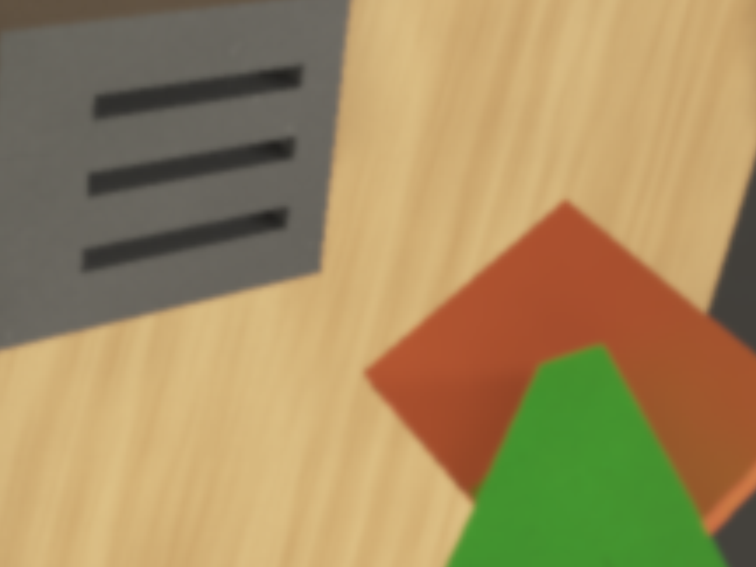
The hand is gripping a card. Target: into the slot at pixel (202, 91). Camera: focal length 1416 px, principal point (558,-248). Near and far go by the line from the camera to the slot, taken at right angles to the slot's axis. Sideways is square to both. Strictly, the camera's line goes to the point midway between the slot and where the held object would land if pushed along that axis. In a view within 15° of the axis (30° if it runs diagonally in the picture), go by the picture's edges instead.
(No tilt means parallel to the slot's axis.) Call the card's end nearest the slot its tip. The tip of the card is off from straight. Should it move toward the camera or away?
away
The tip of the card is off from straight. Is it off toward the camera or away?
toward
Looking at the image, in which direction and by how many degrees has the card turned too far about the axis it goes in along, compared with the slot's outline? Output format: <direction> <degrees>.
counterclockwise 30
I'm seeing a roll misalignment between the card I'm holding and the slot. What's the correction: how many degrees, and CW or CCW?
30° CW
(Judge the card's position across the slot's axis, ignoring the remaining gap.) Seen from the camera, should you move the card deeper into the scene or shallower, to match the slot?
Shallower
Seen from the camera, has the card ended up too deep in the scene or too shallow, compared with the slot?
Too deep
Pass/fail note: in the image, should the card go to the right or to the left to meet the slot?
To the left
